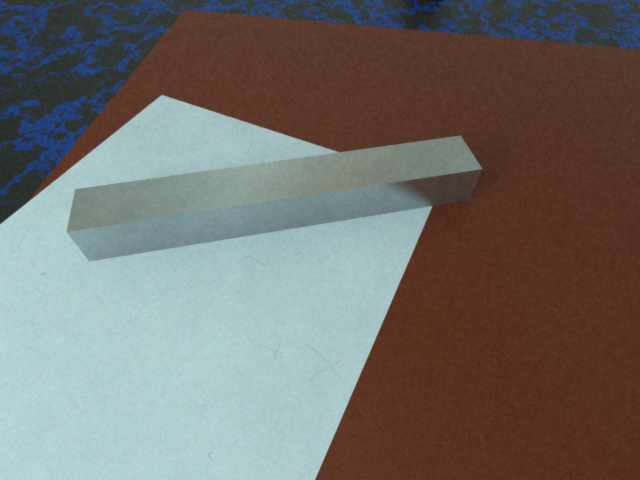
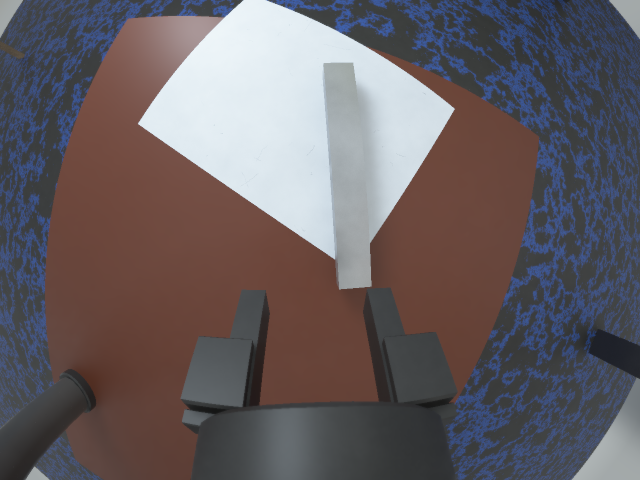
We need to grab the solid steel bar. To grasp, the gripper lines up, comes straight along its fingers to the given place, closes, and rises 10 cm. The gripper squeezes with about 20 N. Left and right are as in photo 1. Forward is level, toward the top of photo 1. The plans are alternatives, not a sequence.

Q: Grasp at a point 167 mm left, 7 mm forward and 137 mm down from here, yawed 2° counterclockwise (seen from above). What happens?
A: The fingers miss it, and close on air.

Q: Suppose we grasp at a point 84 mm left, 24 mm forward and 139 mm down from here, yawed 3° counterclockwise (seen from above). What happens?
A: The fingers miss it, and close on air.

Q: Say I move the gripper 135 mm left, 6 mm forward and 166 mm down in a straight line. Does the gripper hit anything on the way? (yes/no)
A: yes

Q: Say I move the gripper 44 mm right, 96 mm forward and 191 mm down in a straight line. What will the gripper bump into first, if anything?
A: The table
